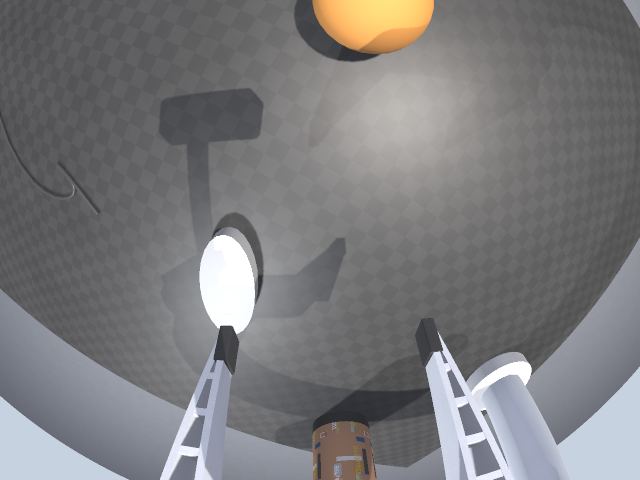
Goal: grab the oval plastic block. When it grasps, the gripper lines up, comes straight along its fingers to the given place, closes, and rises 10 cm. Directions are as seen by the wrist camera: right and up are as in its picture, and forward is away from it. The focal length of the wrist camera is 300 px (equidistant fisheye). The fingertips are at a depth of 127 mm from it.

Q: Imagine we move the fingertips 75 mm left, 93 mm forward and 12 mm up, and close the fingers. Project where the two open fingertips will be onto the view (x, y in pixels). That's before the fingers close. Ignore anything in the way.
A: (178, 278) and (278, 277)

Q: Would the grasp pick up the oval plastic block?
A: Yes.
